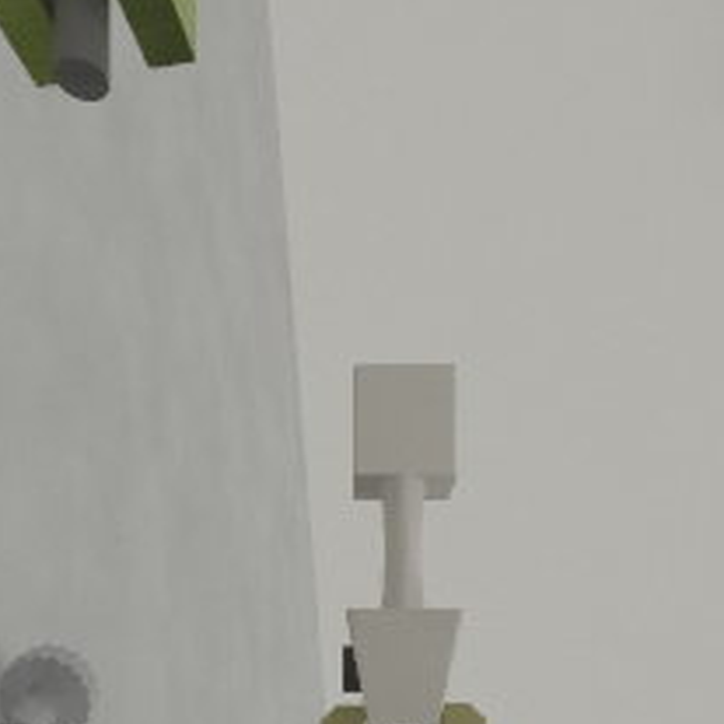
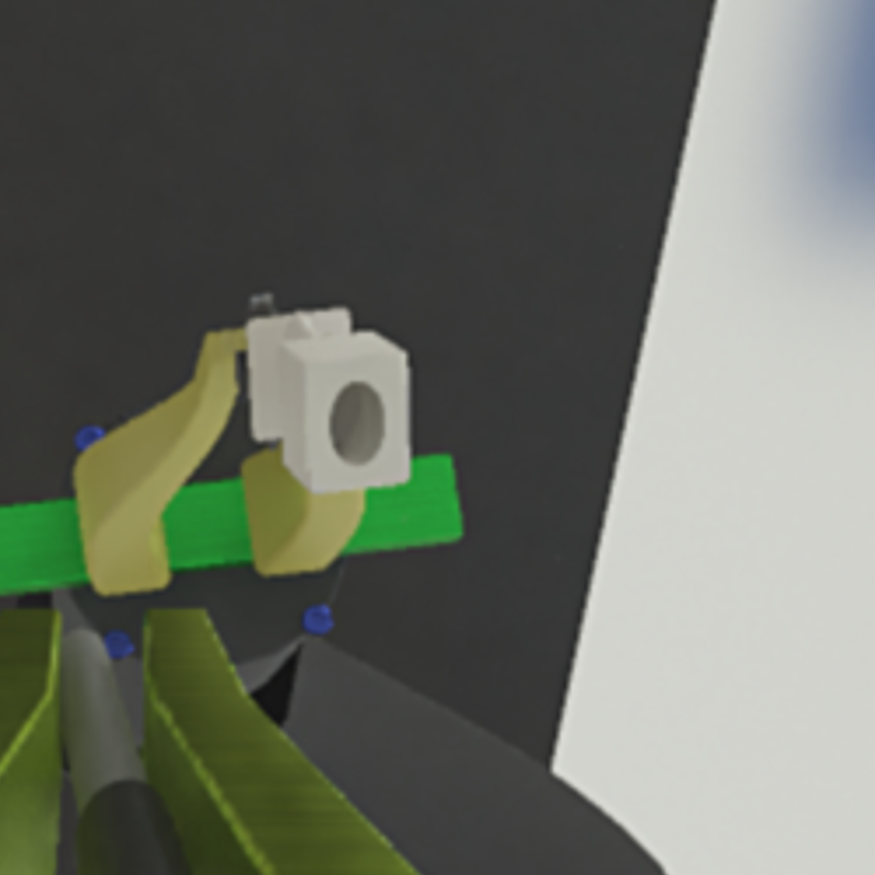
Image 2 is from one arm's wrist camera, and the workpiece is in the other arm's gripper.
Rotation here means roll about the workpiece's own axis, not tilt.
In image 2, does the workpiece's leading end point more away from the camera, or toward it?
toward
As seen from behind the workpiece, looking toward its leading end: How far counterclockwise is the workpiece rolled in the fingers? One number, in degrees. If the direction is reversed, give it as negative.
0
